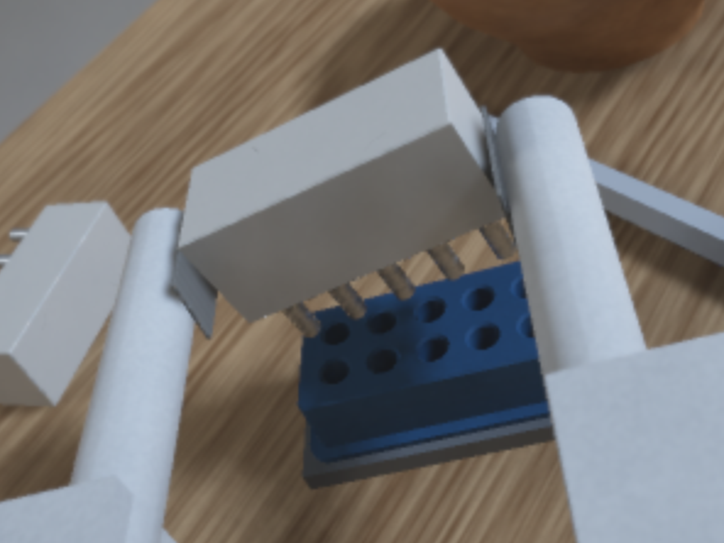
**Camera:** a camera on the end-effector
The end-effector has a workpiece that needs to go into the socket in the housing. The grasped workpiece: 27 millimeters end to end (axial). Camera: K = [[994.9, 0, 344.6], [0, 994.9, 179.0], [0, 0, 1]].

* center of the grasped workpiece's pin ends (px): (404, 272)
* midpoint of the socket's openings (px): (430, 328)
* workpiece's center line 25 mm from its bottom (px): (317, 158)
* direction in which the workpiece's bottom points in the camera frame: [0.51, 0.67, 0.55]
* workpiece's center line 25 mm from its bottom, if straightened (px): (345, 147)
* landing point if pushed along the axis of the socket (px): (430, 327)

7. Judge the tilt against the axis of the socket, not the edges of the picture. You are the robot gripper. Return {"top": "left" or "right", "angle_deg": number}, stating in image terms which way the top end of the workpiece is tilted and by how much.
{"top": "left", "angle_deg": 9}

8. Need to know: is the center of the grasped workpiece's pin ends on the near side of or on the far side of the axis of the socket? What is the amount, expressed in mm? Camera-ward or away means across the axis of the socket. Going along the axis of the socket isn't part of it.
0 mm

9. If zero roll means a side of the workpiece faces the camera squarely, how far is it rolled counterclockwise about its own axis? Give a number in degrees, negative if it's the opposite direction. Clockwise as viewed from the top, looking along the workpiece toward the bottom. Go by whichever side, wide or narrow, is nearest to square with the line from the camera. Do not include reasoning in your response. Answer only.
-23
